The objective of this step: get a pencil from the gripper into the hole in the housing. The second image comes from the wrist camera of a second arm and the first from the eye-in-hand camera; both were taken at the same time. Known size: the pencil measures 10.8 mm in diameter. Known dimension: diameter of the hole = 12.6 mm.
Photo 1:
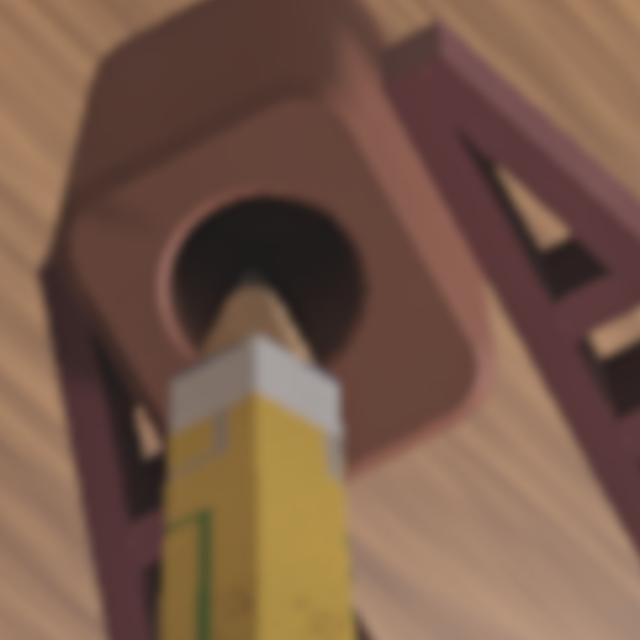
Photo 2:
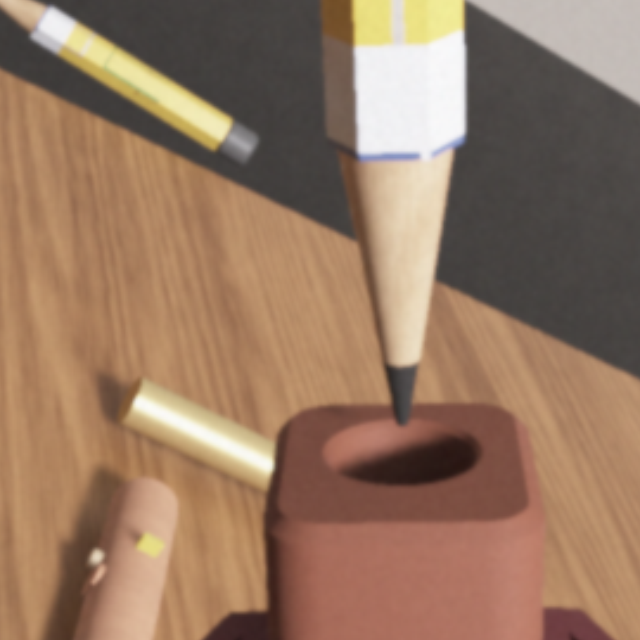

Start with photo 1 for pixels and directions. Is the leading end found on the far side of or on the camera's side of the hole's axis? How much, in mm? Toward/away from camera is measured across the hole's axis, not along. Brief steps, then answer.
Photo 1: leading end at (252, 278), hole at (264, 289)
Photo 2: leading end at (402, 423), hole at (402, 451)
Let g be the gap along the axis, d the offset away from photo 1's camera, and s the offset to the right in photo 1
s ≈ -0.8 mm
In photo 1 it looks -0.7 mm out along the axis: 0.28 g + 0.96 d + 0.01 s = -0.7
In photo 2 it looks 2.3 mm out along the axis: 0.91 g - 0.36 d - 0.22 s = 2.3
Solving: g = 1.8 mm, d = -1.3 mm
Final answer: 1.3 mm to the camera's side

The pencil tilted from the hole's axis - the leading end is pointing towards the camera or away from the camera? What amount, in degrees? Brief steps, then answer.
If it were straight, the pencil would be seen about 16° from end-on
It's seen about 19° from end-on
Its rear end leans 19 - 16 = 3° away from the camera, so its leading end points towards the camera
Final answer: 3° towards

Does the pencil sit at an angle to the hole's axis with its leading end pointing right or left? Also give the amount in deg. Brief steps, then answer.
Leading end at (252, 278)
50 mm back along its center line: (256, 605)
If it were straight, that would be at (239, 556)
The difference has a component of 18.3 px right
At about 19.74 px/mm, that's 18.3 / 19.74 = 0.9 mm
Its rear end leans asin(0.9 / 50) = 1° that way, so its leading end points left
Final answer: 1° left
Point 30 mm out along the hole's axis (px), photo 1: (258, 440)
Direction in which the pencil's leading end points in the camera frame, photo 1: [-0.01, -0.31, 0.95]
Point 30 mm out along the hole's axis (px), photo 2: (398, 102)
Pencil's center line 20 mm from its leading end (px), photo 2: (396, 201)
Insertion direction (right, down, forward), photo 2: [0.01, 0.93, 0.36]
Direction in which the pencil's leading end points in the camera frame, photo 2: [0.02, 0.91, 0.41]
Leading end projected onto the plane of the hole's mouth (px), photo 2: (402, 443)
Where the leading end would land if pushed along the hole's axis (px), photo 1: (252, 270)
